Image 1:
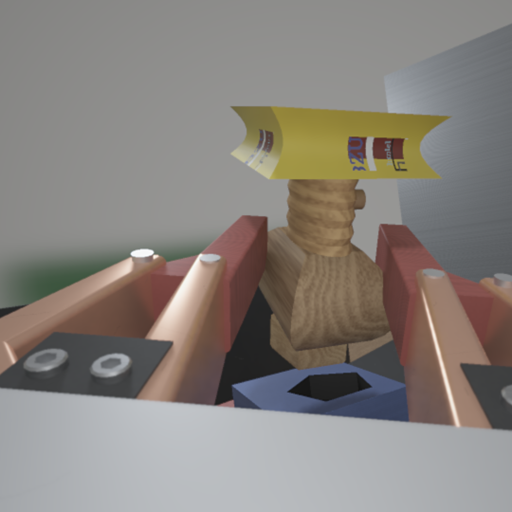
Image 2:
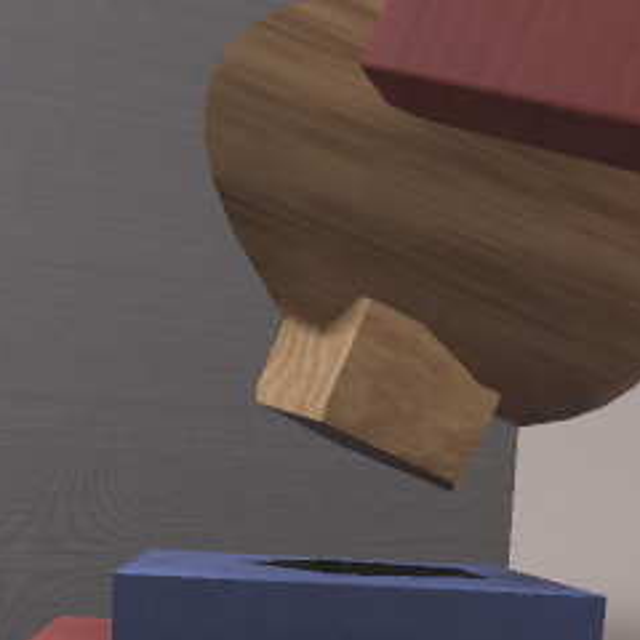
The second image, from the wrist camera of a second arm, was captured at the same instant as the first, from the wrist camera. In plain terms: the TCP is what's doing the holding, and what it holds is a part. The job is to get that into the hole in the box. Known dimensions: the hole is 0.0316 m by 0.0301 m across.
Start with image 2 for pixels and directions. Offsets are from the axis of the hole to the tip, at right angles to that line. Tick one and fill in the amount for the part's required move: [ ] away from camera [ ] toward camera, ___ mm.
Away from camera, 5.8 mm

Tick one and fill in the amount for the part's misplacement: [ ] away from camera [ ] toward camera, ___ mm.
Toward camera, 5.8 mm

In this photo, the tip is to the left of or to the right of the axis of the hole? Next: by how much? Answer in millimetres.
left, 1.4 mm

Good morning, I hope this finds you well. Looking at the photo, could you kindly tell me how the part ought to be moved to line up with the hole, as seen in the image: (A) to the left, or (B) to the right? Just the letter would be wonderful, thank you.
B

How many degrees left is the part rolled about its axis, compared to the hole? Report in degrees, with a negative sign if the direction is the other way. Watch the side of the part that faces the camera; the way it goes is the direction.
10
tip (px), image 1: [310, 349]
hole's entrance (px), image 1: [330, 384]
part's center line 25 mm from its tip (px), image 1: [314, 288]
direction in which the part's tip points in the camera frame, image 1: [-0.05, 0.94, 0.33]
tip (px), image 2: [364, 449]
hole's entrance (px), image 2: [368, 568]
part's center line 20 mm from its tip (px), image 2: [436, 288]
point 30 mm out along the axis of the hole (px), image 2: [385, 321]
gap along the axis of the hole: 14.4 mm
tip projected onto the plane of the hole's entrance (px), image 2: [357, 570]
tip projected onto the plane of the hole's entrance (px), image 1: [314, 387]

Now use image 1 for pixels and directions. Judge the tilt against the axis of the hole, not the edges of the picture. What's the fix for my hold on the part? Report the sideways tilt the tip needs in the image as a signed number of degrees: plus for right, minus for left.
9°

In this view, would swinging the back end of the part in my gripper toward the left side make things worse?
No
